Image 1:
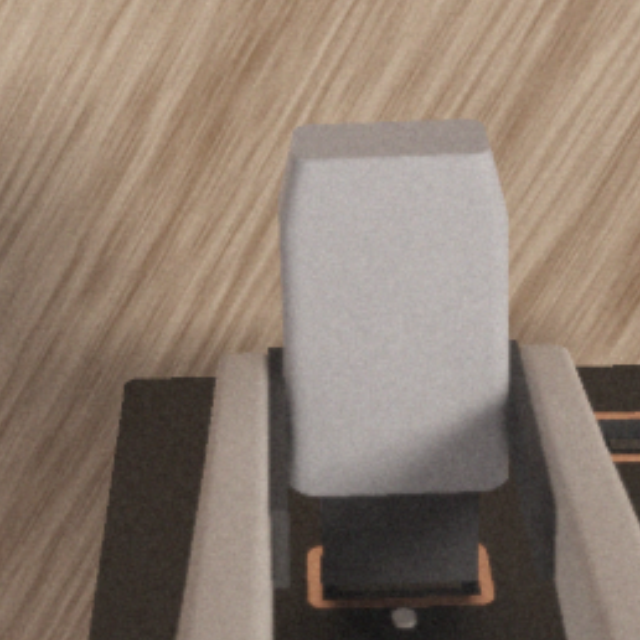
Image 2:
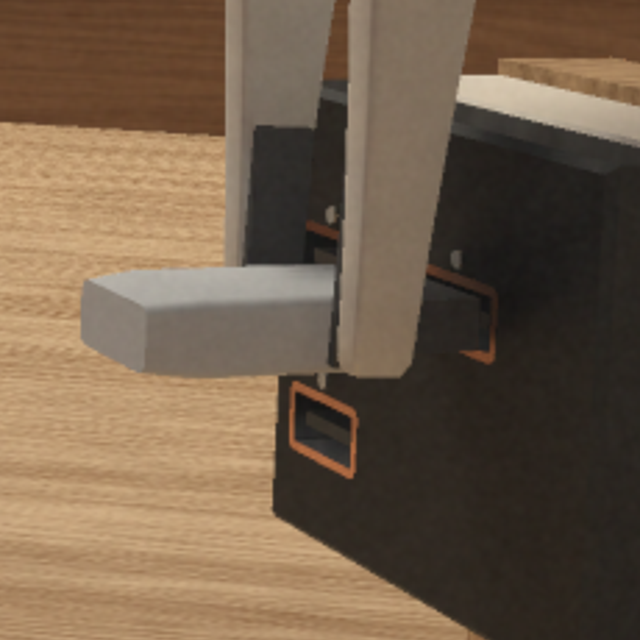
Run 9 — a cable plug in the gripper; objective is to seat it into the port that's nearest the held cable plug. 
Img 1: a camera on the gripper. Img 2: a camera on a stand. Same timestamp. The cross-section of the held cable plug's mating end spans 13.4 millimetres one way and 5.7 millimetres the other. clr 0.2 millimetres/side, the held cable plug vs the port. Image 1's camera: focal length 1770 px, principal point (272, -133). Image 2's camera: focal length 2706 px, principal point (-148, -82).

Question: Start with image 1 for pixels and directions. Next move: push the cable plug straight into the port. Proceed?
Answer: Yes. It's lined up and straight, so push it straight in.
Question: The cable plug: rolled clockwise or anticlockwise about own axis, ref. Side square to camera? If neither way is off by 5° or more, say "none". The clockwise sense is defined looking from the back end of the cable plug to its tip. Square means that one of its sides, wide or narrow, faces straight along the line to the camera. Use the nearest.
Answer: none
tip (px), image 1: (399, 564)
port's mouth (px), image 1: (399, 575)
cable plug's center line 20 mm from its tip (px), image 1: (394, 361)
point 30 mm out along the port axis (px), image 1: (395, 267)
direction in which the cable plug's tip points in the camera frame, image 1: [0.04, 0.96, 0.26]
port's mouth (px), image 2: (455, 312)
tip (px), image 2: (446, 311)
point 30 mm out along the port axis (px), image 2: (211, 321)
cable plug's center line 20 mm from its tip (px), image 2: (285, 318)
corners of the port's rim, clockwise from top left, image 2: (424, 271), (492, 297), (489, 354), (421, 326)
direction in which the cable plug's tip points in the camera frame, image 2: [0.94, 0.01, 0.34]
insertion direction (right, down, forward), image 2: [0.94, 0.02, 0.33]
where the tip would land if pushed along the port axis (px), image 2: (456, 311)
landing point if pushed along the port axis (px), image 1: (399, 575)
